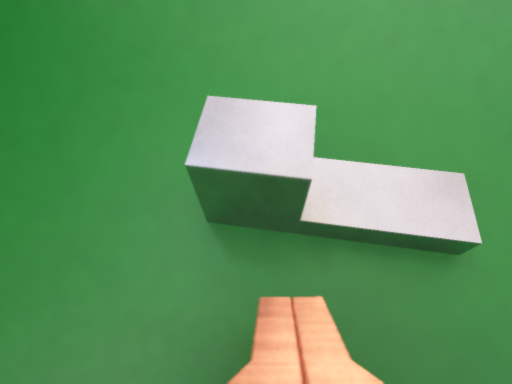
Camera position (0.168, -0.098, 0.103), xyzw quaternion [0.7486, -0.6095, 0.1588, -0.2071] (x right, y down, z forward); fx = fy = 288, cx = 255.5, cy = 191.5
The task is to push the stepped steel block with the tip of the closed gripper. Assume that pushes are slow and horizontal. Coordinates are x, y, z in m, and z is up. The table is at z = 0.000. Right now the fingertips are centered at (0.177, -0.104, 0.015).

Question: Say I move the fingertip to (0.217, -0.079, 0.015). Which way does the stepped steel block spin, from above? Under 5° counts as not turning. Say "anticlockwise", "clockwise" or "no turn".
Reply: clockwise

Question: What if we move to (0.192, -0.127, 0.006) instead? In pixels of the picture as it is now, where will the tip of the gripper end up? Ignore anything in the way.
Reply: (365, 294)

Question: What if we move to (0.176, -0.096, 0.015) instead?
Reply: (261, 323)
